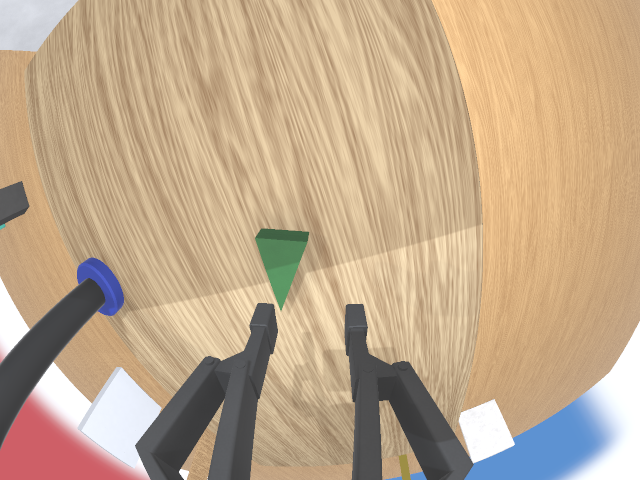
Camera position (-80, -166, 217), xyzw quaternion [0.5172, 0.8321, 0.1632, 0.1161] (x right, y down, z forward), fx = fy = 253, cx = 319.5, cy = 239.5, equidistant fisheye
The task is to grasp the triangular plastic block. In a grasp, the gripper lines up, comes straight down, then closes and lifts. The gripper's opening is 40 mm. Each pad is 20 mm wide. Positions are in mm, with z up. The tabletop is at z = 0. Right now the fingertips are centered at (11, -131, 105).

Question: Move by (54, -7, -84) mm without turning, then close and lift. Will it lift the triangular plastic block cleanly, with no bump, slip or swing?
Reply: Yes

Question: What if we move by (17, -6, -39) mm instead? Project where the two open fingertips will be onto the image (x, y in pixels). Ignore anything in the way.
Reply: (269, 296) and (322, 297)

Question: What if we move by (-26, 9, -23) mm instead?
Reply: (311, 271) and (375, 270)

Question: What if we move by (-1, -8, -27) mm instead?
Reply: (273, 286) and (333, 287)

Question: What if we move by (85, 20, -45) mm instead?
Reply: (272, 354) and (315, 355)

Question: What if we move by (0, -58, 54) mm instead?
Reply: (137, 340) and (216, 355)

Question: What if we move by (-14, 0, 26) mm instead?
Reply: (277, 334) and (362, 334)

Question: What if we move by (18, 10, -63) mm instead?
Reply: (292, 287) and (340, 287)

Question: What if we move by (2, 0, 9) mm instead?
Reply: (272, 331) and (344, 332)
